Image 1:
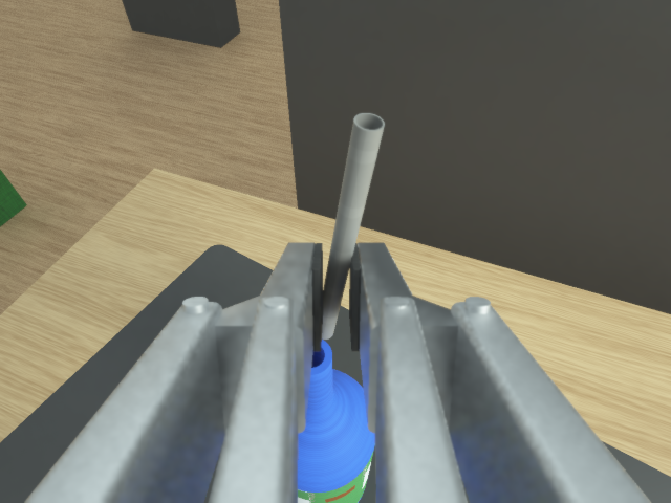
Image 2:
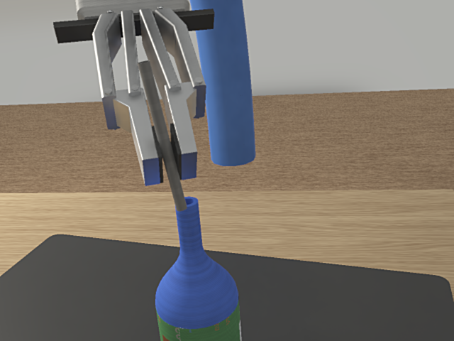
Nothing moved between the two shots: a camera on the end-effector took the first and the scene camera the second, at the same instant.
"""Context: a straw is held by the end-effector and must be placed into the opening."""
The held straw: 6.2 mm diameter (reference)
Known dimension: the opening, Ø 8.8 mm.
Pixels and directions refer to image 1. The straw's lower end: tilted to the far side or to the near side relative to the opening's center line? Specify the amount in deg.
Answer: 1° to the far side
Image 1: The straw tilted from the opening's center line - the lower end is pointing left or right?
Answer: Left
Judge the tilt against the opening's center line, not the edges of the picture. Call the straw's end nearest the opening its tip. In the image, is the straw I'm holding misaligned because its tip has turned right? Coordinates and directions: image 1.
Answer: No
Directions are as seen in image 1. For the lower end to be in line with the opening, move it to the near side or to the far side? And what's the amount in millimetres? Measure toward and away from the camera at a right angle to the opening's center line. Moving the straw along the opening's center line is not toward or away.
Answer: 8.4 mm to the near side
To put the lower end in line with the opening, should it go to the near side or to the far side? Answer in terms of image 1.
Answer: Near side
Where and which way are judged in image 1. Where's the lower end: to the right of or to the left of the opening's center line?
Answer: Right
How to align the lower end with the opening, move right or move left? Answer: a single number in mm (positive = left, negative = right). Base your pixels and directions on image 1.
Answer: +4.9
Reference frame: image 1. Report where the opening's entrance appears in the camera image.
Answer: [311, 355]
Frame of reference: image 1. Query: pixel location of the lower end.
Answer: [324, 331]
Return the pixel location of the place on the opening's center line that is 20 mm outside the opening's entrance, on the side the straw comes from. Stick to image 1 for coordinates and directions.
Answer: [309, 324]
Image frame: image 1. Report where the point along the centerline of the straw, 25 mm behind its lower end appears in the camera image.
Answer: [333, 290]
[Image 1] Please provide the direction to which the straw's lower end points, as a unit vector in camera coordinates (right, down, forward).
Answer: [-0.12, 0.64, 0.76]
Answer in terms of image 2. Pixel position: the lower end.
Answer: [181, 208]
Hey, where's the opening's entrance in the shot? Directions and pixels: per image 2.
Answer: [186, 201]
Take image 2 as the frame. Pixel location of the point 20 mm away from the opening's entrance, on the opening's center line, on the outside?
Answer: [182, 170]
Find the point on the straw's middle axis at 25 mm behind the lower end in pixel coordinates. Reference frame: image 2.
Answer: [171, 168]
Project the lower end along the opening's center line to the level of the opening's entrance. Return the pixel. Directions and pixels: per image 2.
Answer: [181, 209]
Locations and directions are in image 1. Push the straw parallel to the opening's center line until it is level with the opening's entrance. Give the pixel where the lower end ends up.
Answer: [324, 332]
